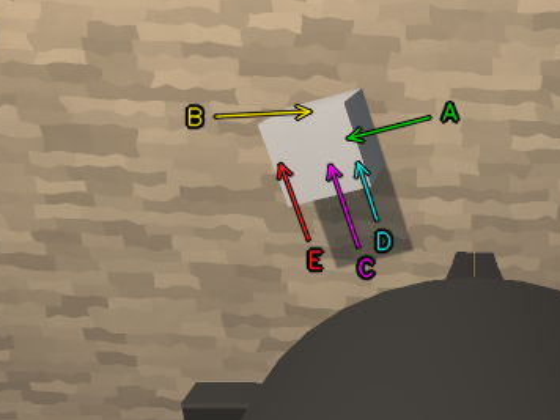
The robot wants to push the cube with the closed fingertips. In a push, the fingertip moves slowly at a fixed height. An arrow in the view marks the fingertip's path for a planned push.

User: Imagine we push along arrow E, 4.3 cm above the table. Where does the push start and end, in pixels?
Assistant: From [308, 239] to [280, 164]

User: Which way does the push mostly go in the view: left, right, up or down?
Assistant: up

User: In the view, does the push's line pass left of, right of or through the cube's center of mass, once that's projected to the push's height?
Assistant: Left of it

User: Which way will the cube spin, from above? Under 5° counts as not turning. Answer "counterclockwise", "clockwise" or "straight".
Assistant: clockwise
